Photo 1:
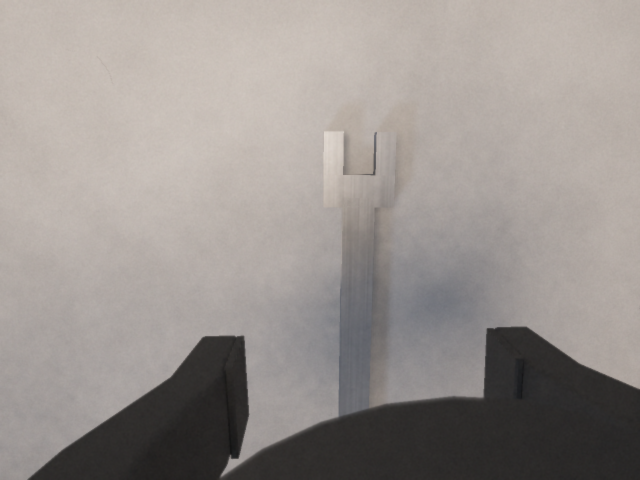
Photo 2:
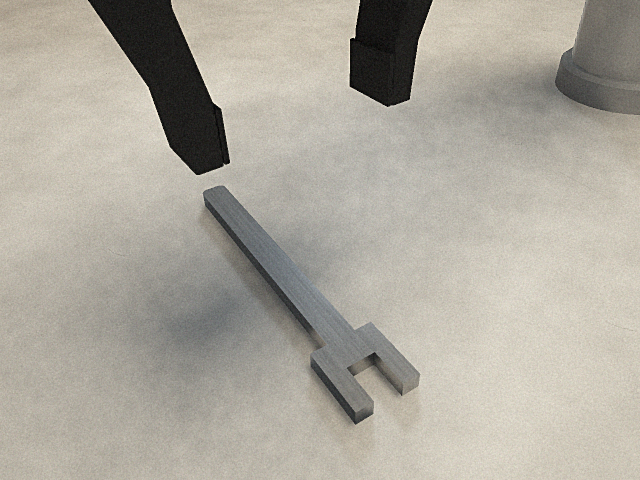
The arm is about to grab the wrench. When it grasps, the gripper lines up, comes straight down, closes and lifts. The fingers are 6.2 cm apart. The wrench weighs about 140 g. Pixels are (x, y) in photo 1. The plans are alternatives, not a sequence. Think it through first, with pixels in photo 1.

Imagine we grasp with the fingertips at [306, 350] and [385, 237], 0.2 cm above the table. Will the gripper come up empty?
Way in: a finger hits the wrench at [373, 226].
Answer: Yes

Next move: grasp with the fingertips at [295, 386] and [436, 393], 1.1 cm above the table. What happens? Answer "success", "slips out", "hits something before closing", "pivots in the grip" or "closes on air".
Way in: clear.
Between the pads: nothing. They close 0.4 cm short of it.
Answer: closes on air
